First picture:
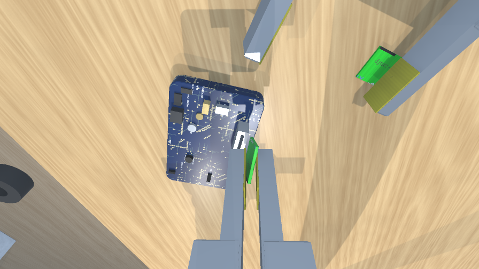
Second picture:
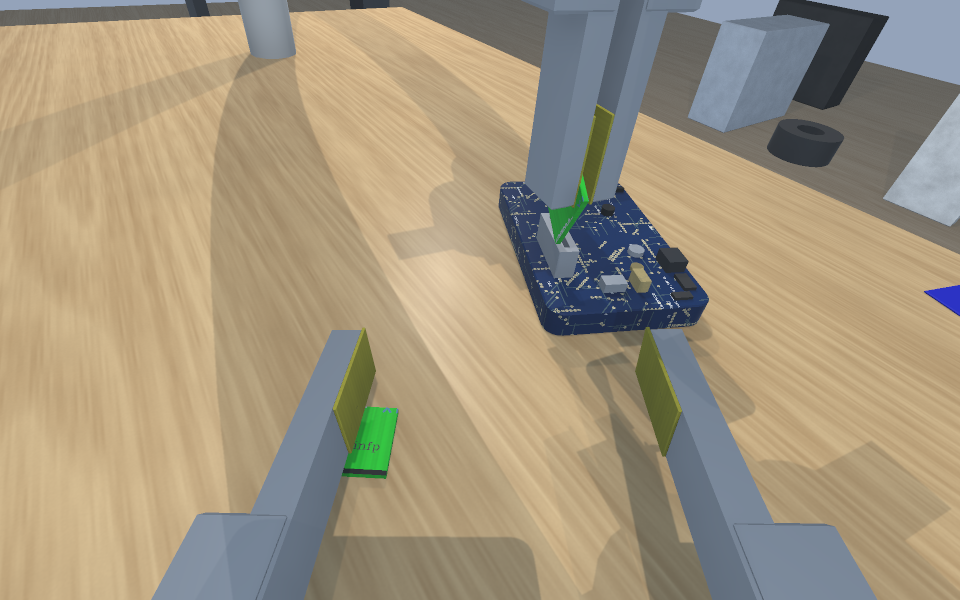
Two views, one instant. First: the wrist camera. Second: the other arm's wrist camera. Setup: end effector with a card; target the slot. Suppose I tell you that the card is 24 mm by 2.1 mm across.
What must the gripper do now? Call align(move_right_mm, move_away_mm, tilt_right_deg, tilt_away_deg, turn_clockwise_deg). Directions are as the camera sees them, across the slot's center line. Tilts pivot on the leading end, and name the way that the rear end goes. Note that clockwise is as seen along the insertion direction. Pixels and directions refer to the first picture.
align(-7.0, 3.5, -5, 28, 1)
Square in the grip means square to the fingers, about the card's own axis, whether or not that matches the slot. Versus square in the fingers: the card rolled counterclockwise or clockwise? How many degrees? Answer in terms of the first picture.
Clockwise, 13°
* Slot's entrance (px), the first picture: [239, 146]
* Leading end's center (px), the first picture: [248, 152]
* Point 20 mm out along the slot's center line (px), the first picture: [238, 165]
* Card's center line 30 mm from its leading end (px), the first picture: [252, 164]
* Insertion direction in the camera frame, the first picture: [0.04, -0.61, 0.79]
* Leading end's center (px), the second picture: [552, 218]
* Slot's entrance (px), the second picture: [559, 231]
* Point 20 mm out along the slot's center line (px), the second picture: [567, 189]
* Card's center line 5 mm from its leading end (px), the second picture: [556, 211]
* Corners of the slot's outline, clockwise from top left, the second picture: [548, 216], [554, 216], [570, 247], [564, 247]
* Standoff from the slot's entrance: 9.8 mm
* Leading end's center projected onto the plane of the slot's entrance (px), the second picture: [548, 238]
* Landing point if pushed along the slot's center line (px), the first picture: [248, 143]
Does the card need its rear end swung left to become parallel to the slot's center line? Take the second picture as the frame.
Yes
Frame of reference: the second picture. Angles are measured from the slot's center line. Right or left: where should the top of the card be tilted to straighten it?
left
